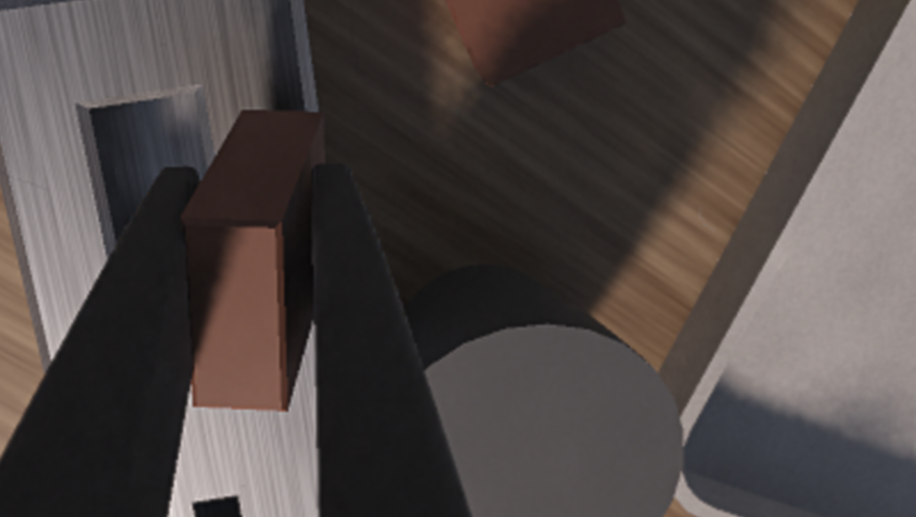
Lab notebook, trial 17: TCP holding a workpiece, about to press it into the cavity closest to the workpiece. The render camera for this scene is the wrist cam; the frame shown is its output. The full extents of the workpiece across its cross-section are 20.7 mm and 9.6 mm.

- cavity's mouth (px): (158, 196)
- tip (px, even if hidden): (285, 191)
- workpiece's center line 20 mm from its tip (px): (256, 264)
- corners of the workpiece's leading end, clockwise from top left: (247, 112), (319, 114), (322, 266), (253, 264)
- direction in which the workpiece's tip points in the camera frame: [0.10, -0.37, 0.92]
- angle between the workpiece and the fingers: 8 deg
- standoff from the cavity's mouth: 0.56 cm
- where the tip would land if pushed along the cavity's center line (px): (283, 176)
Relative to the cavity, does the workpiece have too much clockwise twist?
Yes.
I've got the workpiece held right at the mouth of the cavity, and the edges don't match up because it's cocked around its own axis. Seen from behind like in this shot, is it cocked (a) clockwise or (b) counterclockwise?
a
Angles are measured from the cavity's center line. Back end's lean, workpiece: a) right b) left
b
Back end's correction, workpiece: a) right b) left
a
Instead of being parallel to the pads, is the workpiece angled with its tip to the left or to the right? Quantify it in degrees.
8 deg right
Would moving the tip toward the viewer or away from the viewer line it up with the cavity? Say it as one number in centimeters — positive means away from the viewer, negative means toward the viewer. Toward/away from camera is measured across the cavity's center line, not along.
0.25
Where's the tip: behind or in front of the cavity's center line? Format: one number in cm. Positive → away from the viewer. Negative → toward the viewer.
-0.25
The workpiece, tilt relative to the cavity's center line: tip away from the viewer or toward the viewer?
toward
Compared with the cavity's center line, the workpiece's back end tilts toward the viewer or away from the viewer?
away
